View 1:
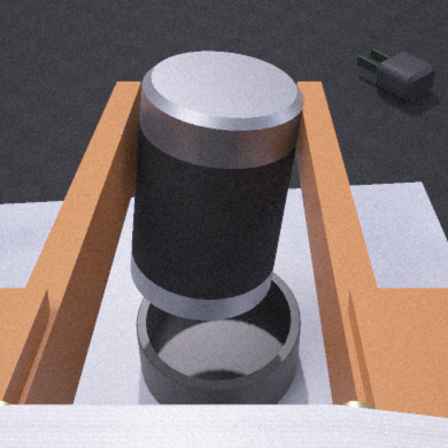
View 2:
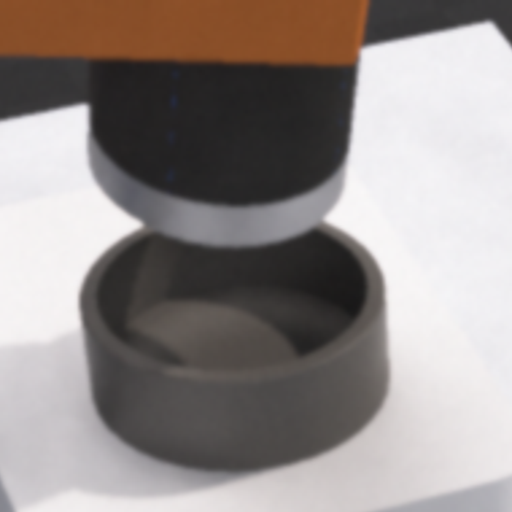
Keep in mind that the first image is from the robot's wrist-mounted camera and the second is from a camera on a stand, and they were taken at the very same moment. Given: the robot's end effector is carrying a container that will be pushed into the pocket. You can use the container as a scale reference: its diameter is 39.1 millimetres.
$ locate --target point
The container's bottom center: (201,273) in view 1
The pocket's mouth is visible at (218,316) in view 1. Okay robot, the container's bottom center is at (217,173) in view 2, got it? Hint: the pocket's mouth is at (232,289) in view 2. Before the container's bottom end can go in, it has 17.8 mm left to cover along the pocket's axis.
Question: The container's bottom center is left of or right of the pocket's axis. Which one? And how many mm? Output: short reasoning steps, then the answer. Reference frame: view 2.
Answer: Bottom at (217,173), pocket at (232,289)
Gap along the axis ≈ 17.8 mm
Pushed straight in, it lands at (227,273)
Its miss has a component of 4.0 px left
Scale that way ≈ 6.44 px/mm
Offset = 4.0 / 6.44 = 0.6 mm
Answer: 0.6 mm left

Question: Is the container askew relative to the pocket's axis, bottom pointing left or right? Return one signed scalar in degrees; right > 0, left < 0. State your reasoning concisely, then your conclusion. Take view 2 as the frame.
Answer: Bottom at (217,173)
10 mm back along its center line: (220,117)
If it were straight, that would be at (211,113)
The difference has a component of 9.2 px right
At about 6.76 px/mm, that's 9.2 / 6.76 = 1.4 mm
Its top leans asin(1.4 / 10) = 8° that way, so its bottom points left
Answer: -8

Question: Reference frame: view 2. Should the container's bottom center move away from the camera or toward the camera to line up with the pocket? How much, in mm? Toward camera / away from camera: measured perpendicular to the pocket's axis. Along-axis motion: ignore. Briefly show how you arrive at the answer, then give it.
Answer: View 2: bottom at (217,173), pocket at (232,289)
View 1: bottom at (201,273), pocket at (218,316)
Let g be the gap along the axis, d the offset away from view 2's camera, and s the offset to the right in view 2
s ≈ -0.6 mm
In view 2 it looks 17.3 mm out along the axis: 0.83 g + 0.56 d = 17.3
In view 1 it looks -4.5 mm across the axis (right is positive): -0.97 d + 0.24 s = -4.5
Solving: g = 17.8 mm, d = 4.5 mm
Answer: 4.5 mm toward

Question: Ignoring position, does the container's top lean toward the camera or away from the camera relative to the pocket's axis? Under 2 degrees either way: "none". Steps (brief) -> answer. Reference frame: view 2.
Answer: If it were straight, the container would be seen about 58° from end-on
It's seen about 53° from end-on
Its top leans 58 - 53 = 5° toward the camera, so its bottom points away from the camera
Answer: Toward

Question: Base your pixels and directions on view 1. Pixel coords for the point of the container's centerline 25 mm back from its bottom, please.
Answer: (210,200)

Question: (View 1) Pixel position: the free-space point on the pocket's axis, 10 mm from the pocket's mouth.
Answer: (217,292)

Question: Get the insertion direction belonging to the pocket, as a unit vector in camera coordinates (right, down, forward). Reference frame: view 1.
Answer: [0.00, 0.83, 0.56]

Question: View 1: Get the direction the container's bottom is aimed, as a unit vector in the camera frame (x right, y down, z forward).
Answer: [-0.12, 0.88, 0.45]

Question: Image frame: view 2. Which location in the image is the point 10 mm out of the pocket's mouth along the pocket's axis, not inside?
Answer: (227,233)

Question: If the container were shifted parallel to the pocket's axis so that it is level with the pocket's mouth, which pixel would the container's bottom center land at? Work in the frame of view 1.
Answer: (203,315)
